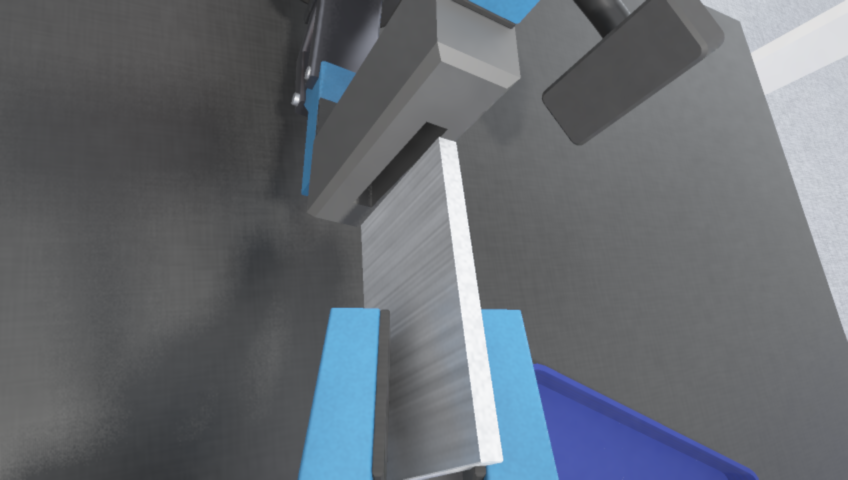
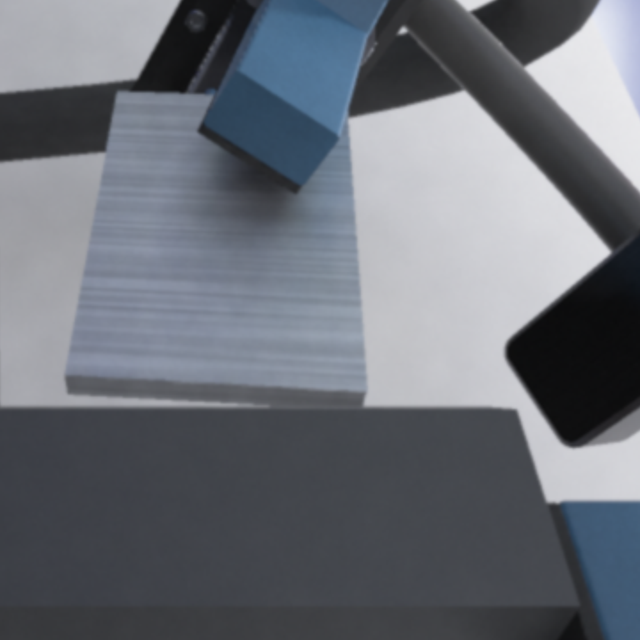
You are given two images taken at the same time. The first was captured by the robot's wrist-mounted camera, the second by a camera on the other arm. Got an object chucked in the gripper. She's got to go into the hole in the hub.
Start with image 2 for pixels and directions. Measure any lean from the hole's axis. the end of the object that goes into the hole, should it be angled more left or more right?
right
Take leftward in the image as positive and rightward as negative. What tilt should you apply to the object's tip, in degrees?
-5°
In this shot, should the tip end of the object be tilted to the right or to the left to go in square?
It should be tilted to the right.
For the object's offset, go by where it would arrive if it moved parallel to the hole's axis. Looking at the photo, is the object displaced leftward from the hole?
No
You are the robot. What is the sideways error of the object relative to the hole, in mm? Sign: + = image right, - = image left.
+3.7 mm
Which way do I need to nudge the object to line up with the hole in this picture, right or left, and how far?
Left, 3.7 mm
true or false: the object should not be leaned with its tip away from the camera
true
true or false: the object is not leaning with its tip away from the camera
false
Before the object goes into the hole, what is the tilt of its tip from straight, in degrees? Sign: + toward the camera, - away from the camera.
-3°
